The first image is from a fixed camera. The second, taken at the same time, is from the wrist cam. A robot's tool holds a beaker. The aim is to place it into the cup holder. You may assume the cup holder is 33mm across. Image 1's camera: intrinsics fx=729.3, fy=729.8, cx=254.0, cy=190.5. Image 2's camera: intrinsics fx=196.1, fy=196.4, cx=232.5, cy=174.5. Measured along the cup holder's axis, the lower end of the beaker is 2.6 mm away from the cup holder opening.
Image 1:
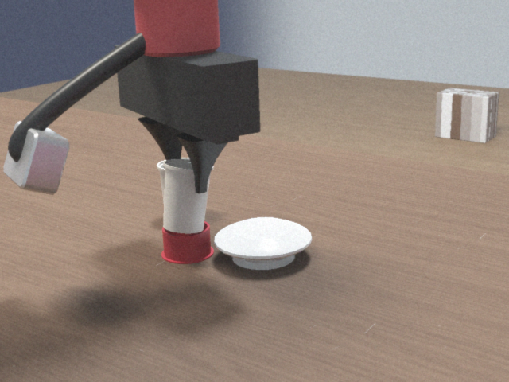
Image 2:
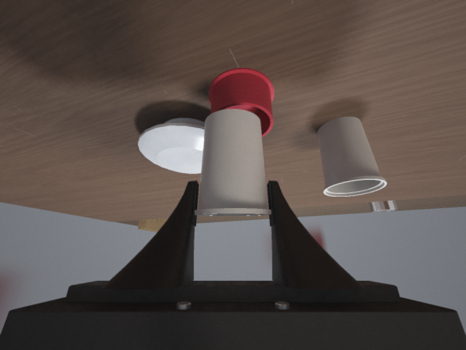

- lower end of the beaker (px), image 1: (183,227)
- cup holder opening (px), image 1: (185,227)
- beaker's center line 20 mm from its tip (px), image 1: (185,201)
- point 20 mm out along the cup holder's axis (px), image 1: (184,202)
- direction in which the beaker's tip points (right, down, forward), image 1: [-0.10, 0.97, 0.23]
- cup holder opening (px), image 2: (241,125)
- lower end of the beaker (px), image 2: (232,124)
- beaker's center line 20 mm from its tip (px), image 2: (232,159)
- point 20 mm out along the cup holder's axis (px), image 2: (242,156)
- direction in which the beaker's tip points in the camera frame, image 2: [0.00, -0.97, 0.23]
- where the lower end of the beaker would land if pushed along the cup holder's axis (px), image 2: (232,120)
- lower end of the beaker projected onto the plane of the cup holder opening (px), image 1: (183,230)

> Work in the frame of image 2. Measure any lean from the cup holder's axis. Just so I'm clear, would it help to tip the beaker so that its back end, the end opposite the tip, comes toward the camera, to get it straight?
Yes

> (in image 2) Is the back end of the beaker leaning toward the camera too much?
No

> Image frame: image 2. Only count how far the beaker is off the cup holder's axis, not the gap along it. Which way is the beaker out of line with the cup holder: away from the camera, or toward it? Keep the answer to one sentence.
It is out of line toward the camera.

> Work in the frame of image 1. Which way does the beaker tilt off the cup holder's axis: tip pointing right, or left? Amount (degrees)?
left, 8.5 degrees

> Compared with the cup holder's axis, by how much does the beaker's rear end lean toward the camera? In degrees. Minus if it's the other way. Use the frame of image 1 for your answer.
-4.2

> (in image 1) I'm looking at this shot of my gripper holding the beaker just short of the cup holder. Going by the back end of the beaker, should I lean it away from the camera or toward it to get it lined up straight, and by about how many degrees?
Toward the camera, 4.2°
